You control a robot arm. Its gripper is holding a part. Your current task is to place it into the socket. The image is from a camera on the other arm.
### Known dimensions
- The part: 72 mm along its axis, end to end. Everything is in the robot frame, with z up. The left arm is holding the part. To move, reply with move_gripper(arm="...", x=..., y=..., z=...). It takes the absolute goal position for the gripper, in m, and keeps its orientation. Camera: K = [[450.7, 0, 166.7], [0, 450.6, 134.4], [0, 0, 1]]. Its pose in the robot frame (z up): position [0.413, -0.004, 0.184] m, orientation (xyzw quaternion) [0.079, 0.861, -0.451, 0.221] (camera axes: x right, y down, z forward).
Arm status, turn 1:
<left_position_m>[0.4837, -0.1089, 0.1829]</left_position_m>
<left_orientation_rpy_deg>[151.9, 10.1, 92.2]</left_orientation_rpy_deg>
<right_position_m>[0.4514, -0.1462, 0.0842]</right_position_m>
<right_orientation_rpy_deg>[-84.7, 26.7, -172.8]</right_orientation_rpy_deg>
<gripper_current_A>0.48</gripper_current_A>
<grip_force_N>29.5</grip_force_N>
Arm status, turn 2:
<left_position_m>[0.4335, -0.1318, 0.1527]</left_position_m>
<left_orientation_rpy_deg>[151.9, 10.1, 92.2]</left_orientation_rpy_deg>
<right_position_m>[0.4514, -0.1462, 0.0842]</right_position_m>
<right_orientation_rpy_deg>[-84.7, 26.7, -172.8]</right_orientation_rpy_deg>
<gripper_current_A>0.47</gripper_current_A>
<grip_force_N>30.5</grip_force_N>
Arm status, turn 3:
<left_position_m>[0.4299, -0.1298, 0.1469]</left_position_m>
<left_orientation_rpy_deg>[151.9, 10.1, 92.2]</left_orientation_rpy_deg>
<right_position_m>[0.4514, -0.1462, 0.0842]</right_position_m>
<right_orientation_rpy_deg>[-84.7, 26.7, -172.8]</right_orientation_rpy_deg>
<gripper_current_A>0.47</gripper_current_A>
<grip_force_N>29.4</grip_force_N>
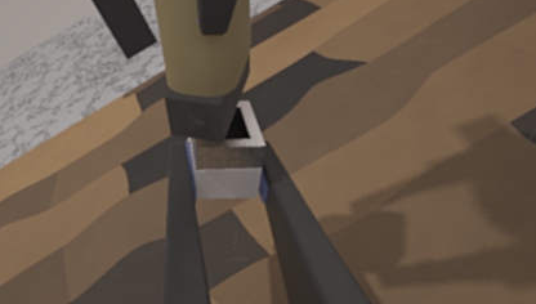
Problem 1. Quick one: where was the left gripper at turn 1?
[0.4837, -0.1089, 0.1829]
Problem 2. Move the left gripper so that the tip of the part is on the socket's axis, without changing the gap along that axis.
move_gripper(arm="left", x=0.4265, y=-0.1319, z=0.1452)
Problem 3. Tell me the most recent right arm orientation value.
[-84.7, 26.7, -172.8]
